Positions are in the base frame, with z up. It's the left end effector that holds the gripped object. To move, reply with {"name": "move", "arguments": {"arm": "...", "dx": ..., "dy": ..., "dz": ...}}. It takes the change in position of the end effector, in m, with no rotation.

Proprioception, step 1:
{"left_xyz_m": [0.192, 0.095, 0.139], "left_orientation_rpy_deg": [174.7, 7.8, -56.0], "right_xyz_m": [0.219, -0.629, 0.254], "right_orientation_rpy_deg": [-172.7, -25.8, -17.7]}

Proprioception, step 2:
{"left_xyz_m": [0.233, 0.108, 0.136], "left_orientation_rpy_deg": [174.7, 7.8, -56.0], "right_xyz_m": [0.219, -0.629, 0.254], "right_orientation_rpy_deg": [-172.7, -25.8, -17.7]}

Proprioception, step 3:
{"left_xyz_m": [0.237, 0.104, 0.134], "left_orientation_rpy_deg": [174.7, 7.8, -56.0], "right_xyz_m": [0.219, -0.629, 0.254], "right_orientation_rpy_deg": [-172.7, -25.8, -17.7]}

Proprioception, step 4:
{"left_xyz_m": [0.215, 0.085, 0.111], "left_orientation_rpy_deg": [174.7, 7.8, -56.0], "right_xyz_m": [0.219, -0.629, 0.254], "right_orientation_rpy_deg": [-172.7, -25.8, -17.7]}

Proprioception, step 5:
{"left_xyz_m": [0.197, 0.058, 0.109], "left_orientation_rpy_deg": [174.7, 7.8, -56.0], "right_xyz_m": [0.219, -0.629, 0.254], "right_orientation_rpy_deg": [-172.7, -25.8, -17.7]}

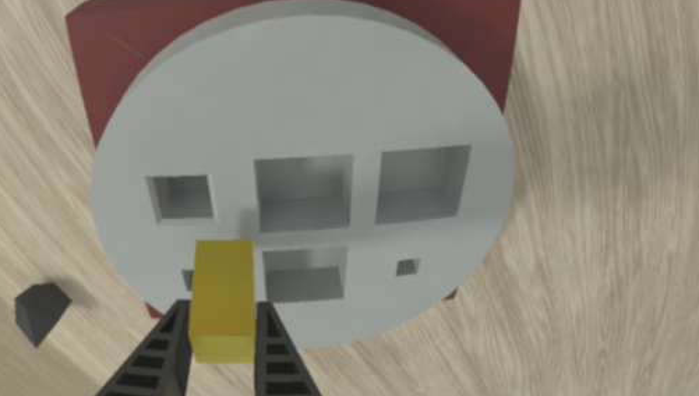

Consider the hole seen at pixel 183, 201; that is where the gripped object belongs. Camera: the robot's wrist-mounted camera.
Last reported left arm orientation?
[174.7, 7.8, -56.0]
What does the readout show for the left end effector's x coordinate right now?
0.197 m
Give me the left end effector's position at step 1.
[0.192, 0.095, 0.139]
